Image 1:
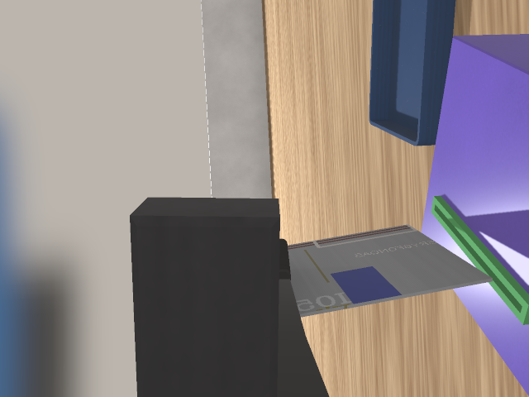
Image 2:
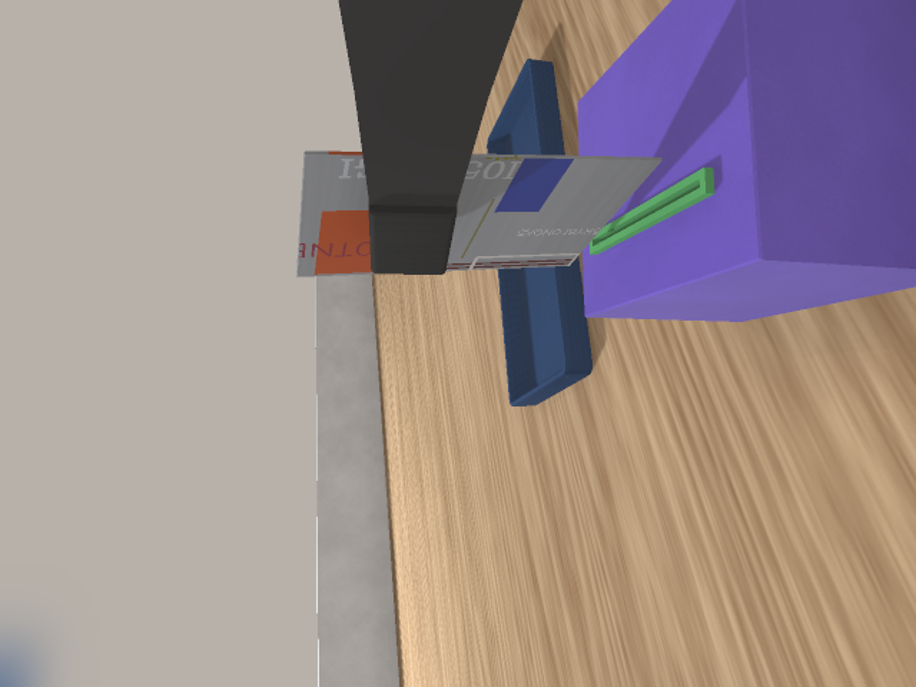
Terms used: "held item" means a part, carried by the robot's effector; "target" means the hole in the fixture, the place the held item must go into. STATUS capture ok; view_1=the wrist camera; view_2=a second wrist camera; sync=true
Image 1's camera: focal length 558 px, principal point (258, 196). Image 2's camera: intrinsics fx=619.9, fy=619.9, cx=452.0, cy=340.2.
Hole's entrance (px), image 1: (471, 251)
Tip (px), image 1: (444, 248)
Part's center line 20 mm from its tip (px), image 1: (381, 259)
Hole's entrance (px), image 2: (637, 217)
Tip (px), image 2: (609, 219)
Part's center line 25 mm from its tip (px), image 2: (529, 220)
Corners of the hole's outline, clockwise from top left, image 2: (592, 240), (698, 179), (699, 187), (592, 246)
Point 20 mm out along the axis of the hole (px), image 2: (572, 212)
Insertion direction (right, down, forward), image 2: [0.97, 0.02, 0.25]
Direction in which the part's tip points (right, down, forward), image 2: [0.95, -0.07, 0.30]
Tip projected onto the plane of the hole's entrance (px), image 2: (633, 220)
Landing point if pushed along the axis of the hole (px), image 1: (467, 246)
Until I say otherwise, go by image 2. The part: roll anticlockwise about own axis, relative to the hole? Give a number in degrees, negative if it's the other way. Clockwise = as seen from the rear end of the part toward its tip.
15.4
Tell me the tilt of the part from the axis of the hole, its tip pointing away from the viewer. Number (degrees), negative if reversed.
4.2
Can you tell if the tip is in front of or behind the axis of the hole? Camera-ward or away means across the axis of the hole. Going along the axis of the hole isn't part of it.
Behind
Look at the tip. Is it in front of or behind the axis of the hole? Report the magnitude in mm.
2.3 mm behind
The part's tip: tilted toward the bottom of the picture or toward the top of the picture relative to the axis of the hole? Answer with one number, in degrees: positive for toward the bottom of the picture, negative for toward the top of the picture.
-4.4
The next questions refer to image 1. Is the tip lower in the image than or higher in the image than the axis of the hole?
Higher
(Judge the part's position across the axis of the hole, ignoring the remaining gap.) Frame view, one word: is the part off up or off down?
up
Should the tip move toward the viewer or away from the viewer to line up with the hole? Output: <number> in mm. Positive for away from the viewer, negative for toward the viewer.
-2.1
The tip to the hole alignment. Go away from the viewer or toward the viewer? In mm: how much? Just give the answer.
2.1 mm toward
